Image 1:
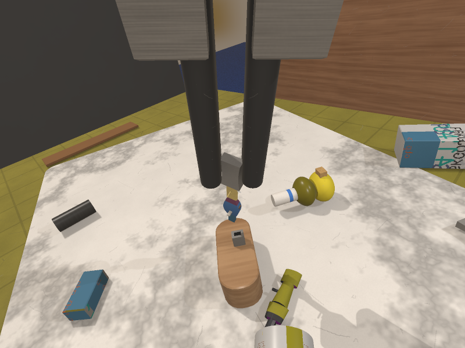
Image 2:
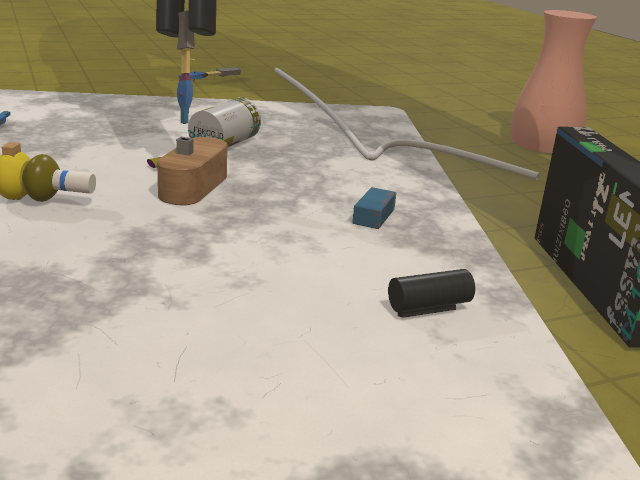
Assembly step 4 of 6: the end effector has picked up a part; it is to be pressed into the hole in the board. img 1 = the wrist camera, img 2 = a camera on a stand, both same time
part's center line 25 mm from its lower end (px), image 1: [232, 200]
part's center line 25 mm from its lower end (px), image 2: [185, 79]
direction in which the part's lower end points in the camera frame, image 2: [-0.03, 1.00, 0.07]
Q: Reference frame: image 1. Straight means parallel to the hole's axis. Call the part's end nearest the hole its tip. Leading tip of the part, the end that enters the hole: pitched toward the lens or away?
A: Away
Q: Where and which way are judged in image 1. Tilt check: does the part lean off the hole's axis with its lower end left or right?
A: left
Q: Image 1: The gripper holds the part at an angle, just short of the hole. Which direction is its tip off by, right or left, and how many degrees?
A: Left, 6 degrees
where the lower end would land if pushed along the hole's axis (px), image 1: [234, 230]
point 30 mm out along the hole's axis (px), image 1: [229, 199]
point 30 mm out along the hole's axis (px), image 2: [184, 87]
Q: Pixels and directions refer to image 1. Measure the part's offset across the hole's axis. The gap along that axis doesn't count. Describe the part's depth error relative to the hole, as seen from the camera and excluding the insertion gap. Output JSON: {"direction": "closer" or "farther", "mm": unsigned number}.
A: {"direction": "farther", "mm": 3}
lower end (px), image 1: [232, 219]
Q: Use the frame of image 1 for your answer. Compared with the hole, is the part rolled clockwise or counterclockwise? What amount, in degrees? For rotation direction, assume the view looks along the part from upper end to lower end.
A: Can't tell exactly from this view: probably between 74° clockwise and 25° clockwise. I'd look again from closer, or from another side.
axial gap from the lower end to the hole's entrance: 10 mm
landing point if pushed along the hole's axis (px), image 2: [184, 141]
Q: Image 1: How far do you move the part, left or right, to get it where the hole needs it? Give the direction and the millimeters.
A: 1 mm right
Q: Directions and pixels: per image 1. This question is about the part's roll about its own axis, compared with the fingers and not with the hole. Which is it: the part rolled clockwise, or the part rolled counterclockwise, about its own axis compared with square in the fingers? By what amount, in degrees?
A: Unclear from this view: somewhere between 41° clockwise and 9° counterclockwise. A closer look or another angle would help.
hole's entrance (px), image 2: [184, 139]
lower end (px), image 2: [184, 123]
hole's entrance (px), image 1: [237, 233]
